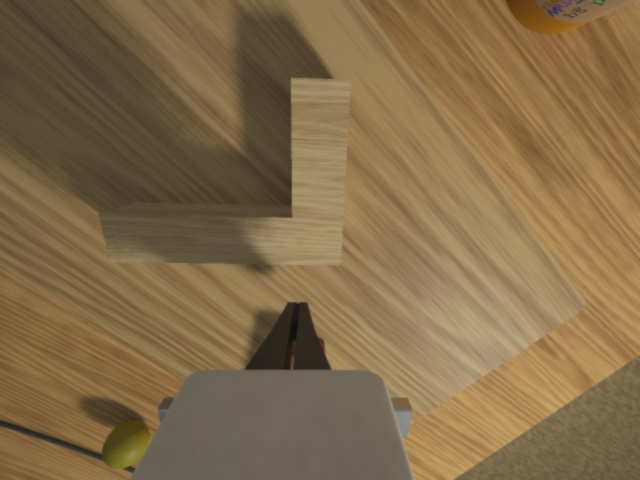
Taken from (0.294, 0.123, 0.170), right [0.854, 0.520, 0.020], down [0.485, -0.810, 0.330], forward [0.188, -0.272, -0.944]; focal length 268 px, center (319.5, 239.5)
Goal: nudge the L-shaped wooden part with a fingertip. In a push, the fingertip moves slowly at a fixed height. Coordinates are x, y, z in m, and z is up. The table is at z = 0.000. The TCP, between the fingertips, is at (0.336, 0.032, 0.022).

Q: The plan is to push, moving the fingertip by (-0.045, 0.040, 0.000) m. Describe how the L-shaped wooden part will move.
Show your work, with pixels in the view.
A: The push goes from (297, 311) to (264, 225).
In the view, it goes mostly up.
The center of mass is at (260, 207).
The push's line passes through the center of mass.
Pushing up, through the center of mass, slides it with almost no turn.
Answer: It slides along with almost no turn.

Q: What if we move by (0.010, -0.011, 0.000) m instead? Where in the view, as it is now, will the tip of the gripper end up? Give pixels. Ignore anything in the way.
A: (303, 330)

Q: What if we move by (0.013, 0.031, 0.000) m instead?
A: (340, 283)

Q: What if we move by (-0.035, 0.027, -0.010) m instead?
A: (271, 245)
